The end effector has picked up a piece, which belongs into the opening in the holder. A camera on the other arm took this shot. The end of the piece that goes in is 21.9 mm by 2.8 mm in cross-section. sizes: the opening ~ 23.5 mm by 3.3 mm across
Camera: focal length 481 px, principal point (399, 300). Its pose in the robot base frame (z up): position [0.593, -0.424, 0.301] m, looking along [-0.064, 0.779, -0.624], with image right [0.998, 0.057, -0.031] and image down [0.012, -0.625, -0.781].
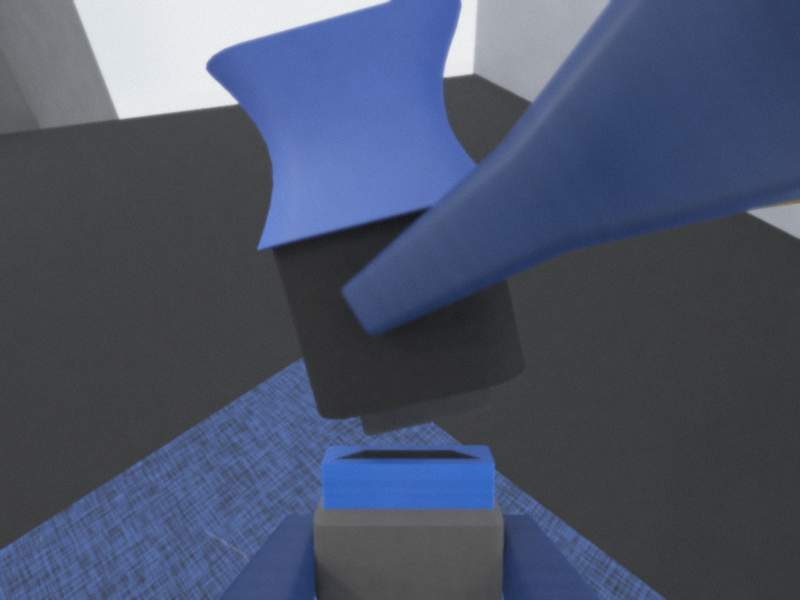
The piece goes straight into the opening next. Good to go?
Not yet. Swing the piece's rear end 13 degrees right and 3 degrees to the far side, pivoting on its tip. Move the piece 3.5 mm left and 3.7 mm to the near side. Then guide it straight in.

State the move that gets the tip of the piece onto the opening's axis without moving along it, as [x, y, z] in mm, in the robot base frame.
[-3.4, -3.3, 2.0]

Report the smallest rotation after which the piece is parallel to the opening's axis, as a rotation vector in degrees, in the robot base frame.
[-3, 11, -7]

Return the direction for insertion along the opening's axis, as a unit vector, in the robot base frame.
[0.01, -0.53, -0.85]

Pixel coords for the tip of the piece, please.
(429, 419)

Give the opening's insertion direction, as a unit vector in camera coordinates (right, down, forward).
[0.01, 0.99, 0.11]

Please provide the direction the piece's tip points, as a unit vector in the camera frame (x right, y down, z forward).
[0.24, 0.96, 0.14]

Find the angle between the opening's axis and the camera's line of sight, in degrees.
66

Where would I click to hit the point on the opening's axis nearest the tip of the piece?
(407, 427)

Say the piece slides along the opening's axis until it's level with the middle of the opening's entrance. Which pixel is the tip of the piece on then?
(429, 445)
